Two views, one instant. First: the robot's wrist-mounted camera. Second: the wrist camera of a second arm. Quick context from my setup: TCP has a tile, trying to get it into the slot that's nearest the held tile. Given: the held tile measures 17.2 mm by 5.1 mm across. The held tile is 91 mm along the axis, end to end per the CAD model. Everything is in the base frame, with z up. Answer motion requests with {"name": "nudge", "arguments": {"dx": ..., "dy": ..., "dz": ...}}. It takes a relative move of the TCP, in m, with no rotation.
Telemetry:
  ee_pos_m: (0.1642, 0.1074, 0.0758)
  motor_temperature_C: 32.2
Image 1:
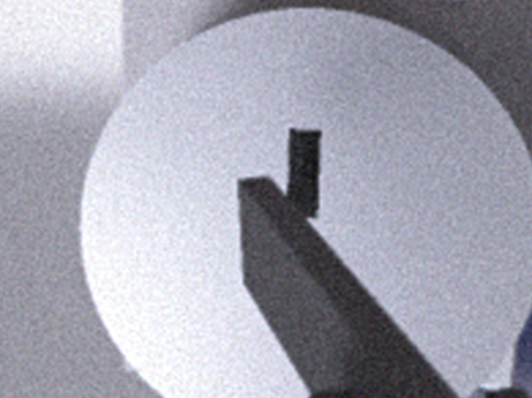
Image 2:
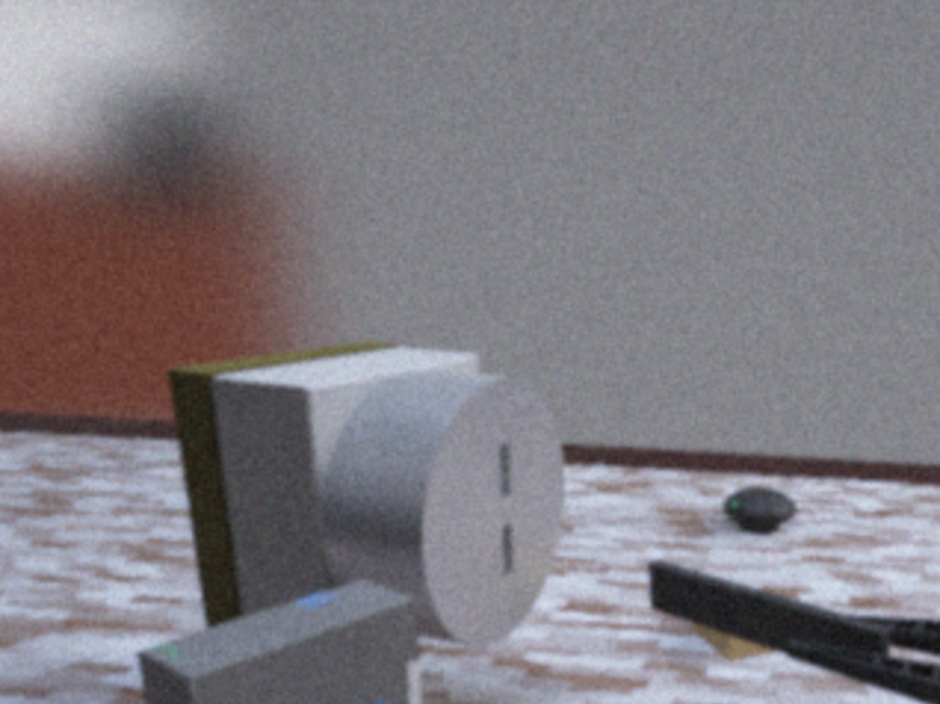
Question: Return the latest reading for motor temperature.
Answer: 32.2 C
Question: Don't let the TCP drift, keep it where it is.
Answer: {"name": "nudge", "arguments": {"dx": 0.0000, "dy": 0.0000, "dz": 0.0000}}
